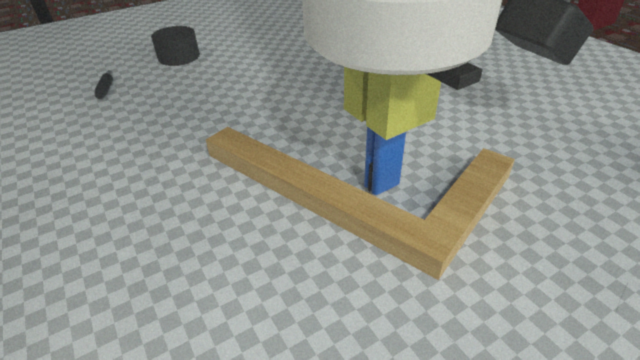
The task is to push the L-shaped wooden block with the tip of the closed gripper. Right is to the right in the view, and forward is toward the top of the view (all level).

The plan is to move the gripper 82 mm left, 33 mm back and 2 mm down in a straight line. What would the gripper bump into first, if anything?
The L-shaped wooden block
